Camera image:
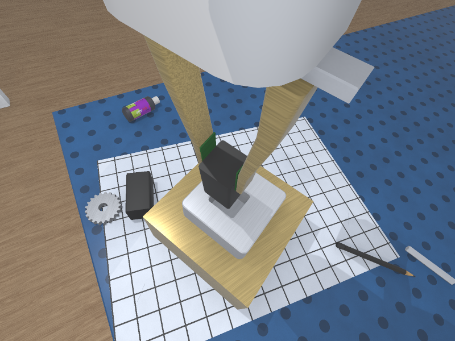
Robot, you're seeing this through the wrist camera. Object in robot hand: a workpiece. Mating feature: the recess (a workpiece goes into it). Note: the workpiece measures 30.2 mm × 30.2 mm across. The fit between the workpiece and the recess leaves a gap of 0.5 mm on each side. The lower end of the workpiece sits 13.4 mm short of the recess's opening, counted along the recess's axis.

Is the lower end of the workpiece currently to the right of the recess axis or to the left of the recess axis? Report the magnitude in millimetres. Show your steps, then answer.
Tip at (225, 188), recess at (229, 198)
Gap along the axis ≈ 13.4 mm
Pushed straight in, it lands at (224, 194)
Its miss has a component of 5.8 px to the left
Scale that way ≈ 1.0 px/mm
Offset = 5.8 / 1.0 = 5.8 mm
=> Left, 5.8 mm
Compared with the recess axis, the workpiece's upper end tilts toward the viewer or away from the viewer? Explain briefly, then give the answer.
If it were straight, the workpiece would be seen about 28° from end-on
It's seen about 20° from end-on
Its upper end leans 28 - 20 = 8° toward the viewer, so its tip points away from the viewer
=> Toward
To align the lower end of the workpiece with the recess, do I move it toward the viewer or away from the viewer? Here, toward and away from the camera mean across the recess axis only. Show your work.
Tip at (225, 188), recess at (229, 198)
Gap along the axis ≈ 13.4 mm
Pushed straight in, it lands at (224, 194)
Its miss has a component of 2.6 px away from the viewer
Scale that way ≈ 0.91 px/mm
Offset = 2.6 / 0.91 = 2.9 mm
=> Toward
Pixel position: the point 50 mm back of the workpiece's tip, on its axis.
(225, 165)
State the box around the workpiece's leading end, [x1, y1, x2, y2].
[203, 168, 247, 209]
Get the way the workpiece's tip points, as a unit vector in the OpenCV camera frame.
[0.00, 0.41, 0.91]
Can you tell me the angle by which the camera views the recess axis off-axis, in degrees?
25 degrees
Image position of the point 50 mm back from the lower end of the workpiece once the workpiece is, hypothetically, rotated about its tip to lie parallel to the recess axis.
(231, 159)
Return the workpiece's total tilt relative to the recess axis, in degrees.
9 degrees
